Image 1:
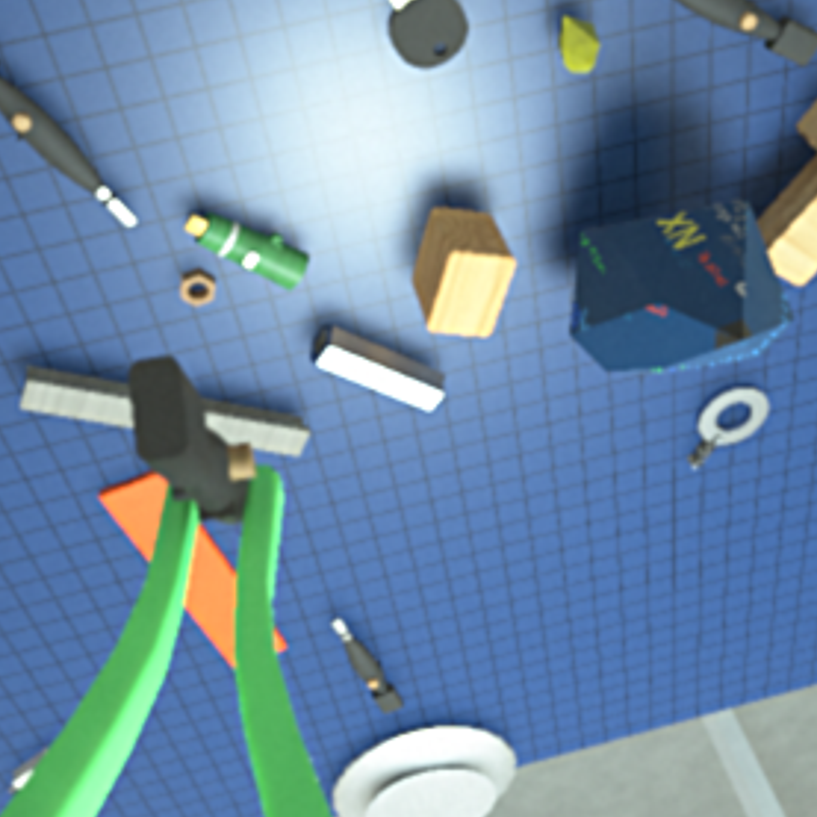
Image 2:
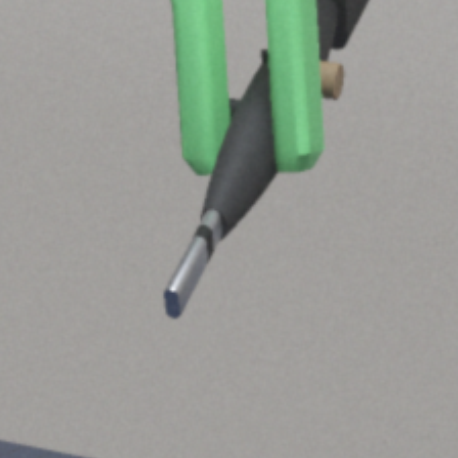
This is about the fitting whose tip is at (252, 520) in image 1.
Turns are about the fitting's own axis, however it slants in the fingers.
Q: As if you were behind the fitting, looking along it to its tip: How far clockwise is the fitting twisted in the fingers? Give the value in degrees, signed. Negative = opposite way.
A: -10
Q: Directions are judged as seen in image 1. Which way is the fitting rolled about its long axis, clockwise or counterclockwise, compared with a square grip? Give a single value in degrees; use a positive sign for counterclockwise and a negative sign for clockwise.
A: 10
